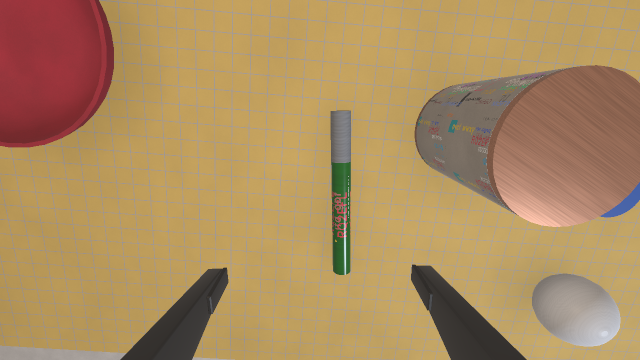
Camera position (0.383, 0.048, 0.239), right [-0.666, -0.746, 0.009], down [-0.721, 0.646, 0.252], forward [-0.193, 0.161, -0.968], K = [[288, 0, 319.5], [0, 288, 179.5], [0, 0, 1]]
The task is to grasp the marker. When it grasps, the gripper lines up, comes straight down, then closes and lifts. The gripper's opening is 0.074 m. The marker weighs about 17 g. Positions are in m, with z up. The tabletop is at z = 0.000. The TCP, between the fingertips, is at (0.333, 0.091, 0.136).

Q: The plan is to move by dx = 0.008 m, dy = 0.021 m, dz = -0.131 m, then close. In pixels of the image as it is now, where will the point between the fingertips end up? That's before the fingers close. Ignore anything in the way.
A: (294, 195)

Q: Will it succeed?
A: No

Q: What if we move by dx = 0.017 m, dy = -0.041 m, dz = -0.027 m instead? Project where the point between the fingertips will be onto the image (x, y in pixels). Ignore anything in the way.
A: (360, 162)

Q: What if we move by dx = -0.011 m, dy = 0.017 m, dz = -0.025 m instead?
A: (309, 279)

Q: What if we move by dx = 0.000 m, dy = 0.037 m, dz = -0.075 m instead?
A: (278, 242)

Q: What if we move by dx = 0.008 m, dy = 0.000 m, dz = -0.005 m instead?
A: (306, 253)

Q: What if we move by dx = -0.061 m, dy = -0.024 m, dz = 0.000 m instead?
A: (455, 334)

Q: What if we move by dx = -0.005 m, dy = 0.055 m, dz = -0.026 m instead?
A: (248, 313)
